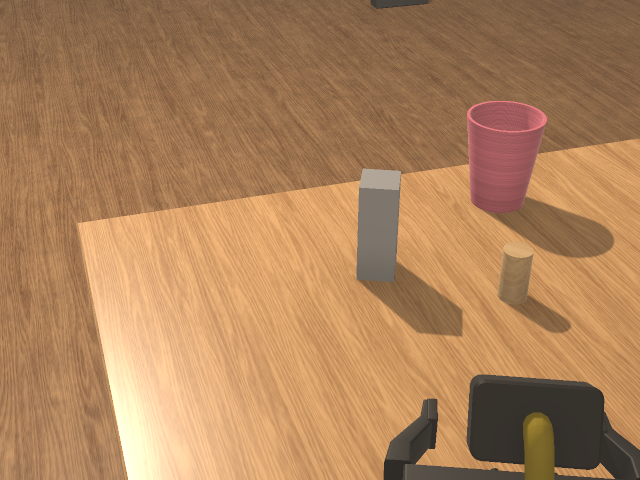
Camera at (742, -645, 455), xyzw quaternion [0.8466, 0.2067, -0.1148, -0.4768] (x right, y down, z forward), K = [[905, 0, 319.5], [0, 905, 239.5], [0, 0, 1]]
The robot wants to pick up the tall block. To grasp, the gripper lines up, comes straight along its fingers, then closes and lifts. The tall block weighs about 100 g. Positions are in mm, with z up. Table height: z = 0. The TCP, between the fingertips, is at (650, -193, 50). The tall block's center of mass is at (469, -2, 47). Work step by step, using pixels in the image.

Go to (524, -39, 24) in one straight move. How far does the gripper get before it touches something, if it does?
Path of the gripper's tip: (511, 418) to (418, 284)
Height above the table: 50 mm to 24 mm
After 132 mm, the body of the gripper hits the table at (444, 449).
Answer: About 132 mm
